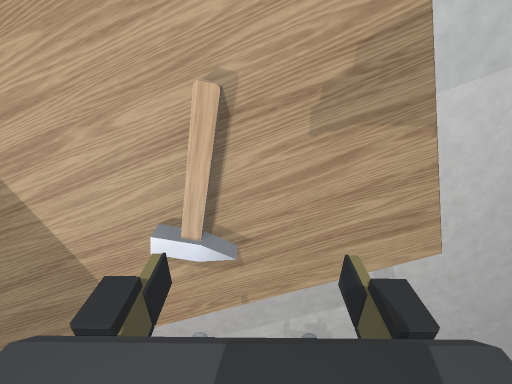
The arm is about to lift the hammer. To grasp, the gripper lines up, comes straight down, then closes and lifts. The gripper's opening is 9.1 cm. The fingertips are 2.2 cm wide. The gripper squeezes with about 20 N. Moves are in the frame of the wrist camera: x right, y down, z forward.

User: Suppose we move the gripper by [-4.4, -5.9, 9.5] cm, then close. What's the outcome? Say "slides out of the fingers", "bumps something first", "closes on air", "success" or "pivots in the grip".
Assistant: success

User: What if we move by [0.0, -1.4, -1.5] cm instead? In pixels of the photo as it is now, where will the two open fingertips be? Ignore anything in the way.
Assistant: [157, 247] and [352, 249]

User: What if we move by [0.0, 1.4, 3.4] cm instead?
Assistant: [188, 272] and [323, 274]
